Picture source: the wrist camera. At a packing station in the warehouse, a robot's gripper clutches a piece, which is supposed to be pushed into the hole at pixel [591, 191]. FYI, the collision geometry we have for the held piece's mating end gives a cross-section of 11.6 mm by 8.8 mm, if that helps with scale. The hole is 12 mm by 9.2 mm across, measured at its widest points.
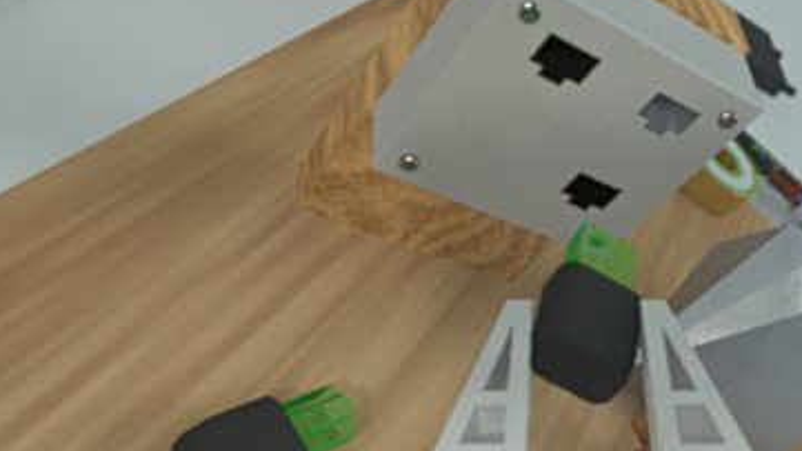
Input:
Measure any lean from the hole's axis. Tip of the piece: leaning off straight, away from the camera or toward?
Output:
Away
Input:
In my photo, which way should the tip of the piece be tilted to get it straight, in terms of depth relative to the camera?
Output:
Toward the camera
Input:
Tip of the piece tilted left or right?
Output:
Right
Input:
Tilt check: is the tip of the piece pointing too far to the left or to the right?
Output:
right
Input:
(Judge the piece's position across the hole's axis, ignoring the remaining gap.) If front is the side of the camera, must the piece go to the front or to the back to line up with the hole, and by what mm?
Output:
To the back, 17 mm.
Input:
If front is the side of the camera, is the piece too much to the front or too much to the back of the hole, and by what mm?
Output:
Too much to the front, 17 mm.
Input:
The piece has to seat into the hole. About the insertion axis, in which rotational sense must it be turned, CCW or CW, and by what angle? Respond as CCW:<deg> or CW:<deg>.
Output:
CW:6.6
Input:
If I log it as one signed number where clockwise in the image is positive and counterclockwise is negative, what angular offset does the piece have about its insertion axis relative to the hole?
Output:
-6.6°
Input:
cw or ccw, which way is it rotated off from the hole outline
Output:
ccw
